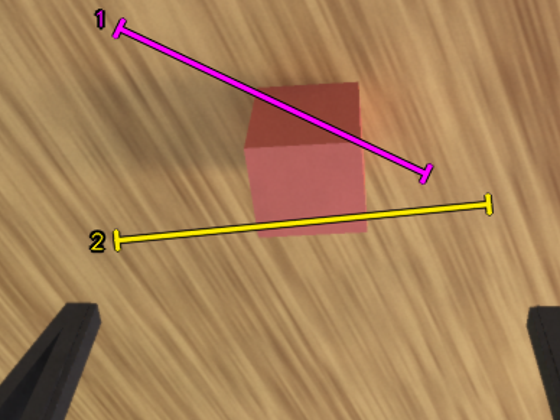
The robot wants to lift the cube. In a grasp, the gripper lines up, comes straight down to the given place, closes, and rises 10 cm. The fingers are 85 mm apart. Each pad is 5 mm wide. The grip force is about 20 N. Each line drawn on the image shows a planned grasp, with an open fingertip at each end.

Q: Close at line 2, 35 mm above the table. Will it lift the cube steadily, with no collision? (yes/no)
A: no
